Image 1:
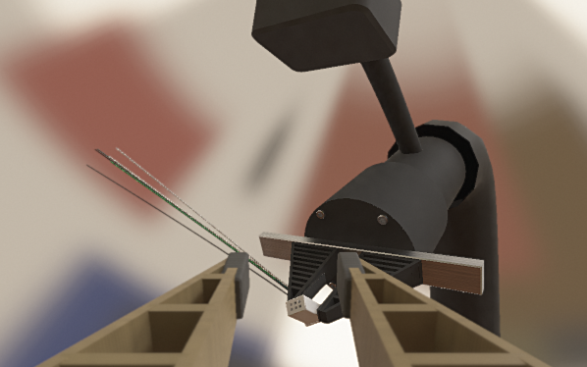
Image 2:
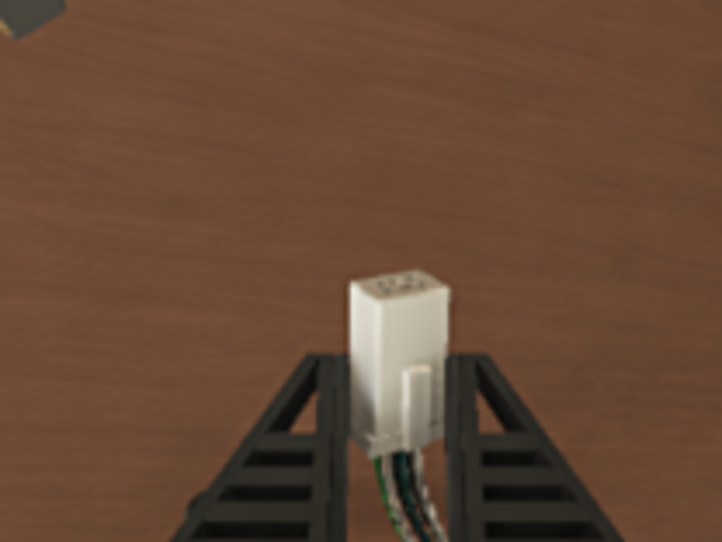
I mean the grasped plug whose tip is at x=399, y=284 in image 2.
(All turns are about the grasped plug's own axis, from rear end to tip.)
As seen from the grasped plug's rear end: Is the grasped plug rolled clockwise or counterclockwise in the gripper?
clockwise
